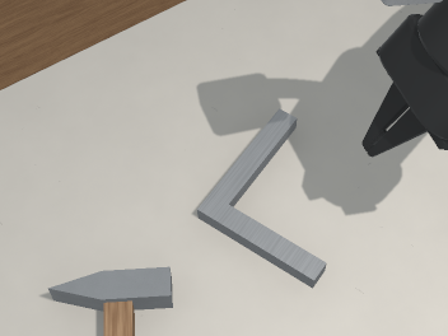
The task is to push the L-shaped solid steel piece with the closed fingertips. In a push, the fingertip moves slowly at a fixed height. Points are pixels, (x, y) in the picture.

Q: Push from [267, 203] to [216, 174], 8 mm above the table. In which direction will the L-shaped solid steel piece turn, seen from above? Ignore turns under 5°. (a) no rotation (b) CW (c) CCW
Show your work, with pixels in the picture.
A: In the picture, it goes mostly left.
The center of mass is at [257, 199].
The push's line passes through the center of mass.
Pushing left, through the center of mass, slides it with almost no turn.
Answer: a
